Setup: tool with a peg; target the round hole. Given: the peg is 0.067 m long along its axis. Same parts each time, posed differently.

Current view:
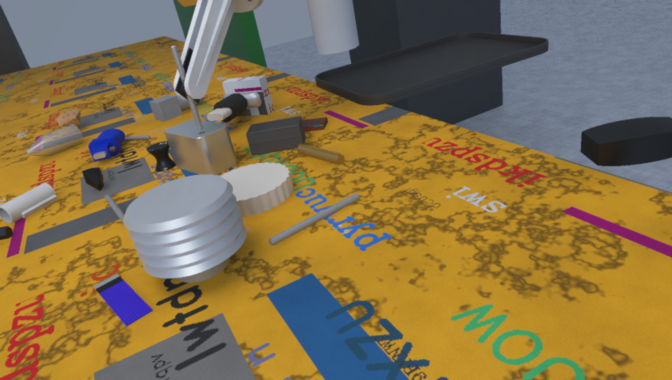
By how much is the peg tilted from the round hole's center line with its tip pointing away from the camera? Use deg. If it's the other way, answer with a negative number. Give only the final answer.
0
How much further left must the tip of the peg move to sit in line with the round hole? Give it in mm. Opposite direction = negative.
-0.2
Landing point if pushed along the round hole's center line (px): (201, 132)

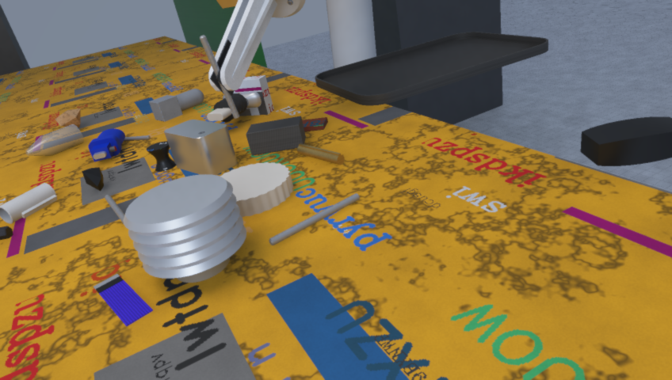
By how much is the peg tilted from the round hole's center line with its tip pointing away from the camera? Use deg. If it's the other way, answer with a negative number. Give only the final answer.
+8
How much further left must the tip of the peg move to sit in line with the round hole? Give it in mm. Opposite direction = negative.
+29.9
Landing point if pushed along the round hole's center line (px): (240, 127)

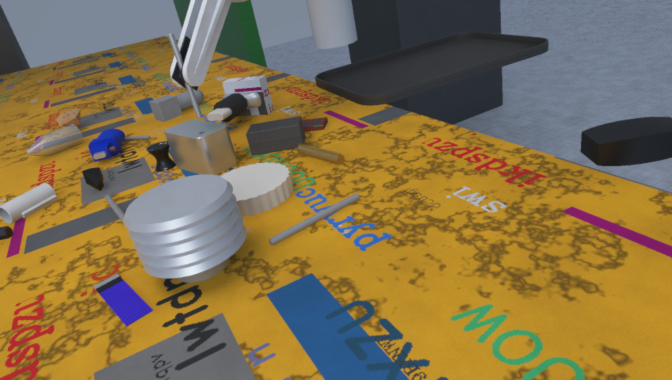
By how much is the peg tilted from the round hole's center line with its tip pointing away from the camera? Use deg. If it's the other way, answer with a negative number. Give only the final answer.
-9
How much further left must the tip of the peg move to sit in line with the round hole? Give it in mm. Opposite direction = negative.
+2.2
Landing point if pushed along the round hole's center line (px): (204, 131)

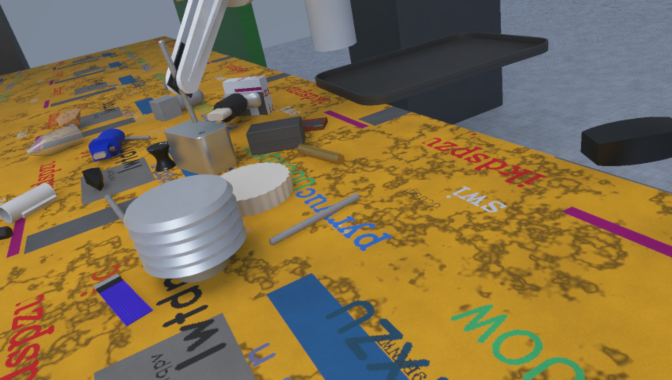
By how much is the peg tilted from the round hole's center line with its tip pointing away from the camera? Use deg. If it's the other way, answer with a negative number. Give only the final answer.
+3
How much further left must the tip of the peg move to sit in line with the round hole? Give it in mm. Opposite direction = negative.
-2.1
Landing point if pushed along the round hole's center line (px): (199, 132)
